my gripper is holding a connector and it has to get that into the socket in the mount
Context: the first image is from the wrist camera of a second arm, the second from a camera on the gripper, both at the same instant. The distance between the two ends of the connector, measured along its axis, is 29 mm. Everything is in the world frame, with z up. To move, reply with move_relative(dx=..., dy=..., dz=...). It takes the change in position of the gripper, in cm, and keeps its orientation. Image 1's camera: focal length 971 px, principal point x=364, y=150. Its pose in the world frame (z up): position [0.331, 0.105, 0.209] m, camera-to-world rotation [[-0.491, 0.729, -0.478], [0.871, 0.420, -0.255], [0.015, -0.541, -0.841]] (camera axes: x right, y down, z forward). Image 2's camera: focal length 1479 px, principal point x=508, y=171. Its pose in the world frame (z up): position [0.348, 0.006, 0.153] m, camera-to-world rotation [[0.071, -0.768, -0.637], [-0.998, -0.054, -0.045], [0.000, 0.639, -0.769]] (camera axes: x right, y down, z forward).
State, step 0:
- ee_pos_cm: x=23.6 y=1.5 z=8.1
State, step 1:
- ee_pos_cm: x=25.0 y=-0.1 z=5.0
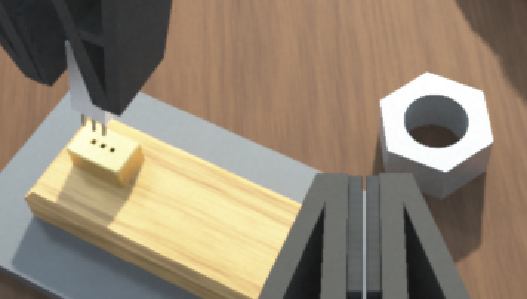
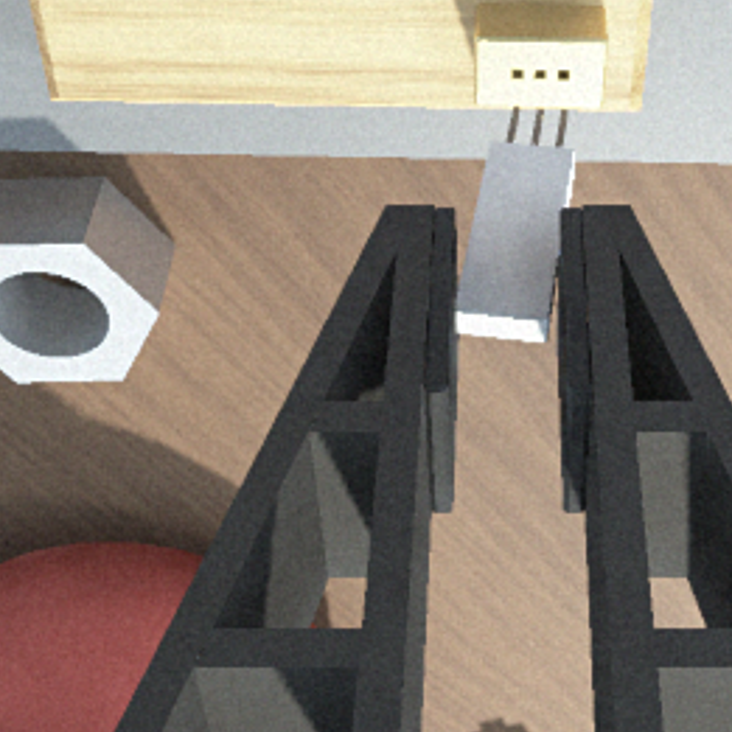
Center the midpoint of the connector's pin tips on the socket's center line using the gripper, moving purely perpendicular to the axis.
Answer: move_relative(dx=-0.1, dy=0.0, dz=0.0)

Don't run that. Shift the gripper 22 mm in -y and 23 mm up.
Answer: move_relative(dx=0.0, dy=-2.2, dz=2.3)
